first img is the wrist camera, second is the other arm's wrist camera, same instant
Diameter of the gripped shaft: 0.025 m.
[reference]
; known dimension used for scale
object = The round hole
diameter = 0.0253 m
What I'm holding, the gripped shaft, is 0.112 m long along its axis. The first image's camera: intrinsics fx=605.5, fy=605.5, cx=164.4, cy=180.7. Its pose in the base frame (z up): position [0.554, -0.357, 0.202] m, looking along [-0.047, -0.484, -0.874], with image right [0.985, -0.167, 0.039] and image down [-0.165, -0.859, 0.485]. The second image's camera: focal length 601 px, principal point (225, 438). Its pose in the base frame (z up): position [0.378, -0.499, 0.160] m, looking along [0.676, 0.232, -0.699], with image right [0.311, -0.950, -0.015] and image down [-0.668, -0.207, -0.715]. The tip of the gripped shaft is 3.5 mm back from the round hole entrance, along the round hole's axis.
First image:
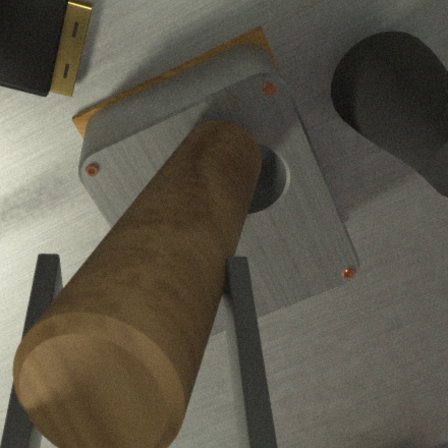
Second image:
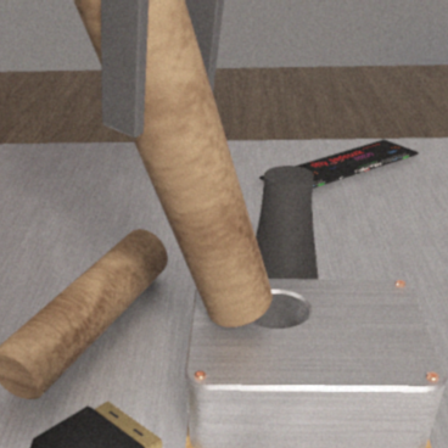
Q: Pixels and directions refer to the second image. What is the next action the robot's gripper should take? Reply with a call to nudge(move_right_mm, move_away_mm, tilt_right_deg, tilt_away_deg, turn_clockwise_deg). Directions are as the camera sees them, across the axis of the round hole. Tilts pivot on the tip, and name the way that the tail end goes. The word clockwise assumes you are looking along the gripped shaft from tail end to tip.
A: nudge(13.3, 4.3, 15, 11, 0)
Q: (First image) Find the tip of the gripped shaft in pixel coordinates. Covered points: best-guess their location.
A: (220, 158)
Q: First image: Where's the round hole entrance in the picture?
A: (247, 182)
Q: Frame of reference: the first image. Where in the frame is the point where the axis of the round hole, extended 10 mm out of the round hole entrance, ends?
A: (253, 198)
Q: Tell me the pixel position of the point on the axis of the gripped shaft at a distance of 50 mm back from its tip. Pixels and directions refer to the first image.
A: (186, 222)
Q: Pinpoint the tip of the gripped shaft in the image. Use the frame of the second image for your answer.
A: (240, 306)
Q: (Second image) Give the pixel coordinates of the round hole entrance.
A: (276, 308)
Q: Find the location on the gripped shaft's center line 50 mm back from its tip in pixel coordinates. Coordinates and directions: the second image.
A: (197, 187)
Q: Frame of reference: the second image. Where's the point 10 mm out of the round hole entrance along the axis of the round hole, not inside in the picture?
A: (277, 284)
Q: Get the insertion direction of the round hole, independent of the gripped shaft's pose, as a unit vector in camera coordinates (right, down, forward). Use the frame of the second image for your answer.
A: [0.02, 0.71, 0.70]
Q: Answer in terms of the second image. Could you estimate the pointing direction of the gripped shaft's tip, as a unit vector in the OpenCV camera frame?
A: [0.28, 0.55, 0.78]
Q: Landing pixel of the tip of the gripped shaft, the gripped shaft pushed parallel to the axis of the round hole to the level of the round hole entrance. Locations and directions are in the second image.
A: (240, 314)
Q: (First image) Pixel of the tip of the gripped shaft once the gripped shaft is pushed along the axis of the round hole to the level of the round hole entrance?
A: (219, 153)
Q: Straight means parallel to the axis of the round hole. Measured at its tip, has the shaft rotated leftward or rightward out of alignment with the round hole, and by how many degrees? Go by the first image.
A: Rightward, 12°
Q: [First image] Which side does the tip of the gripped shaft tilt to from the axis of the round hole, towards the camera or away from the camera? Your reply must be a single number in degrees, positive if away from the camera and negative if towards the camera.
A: +14
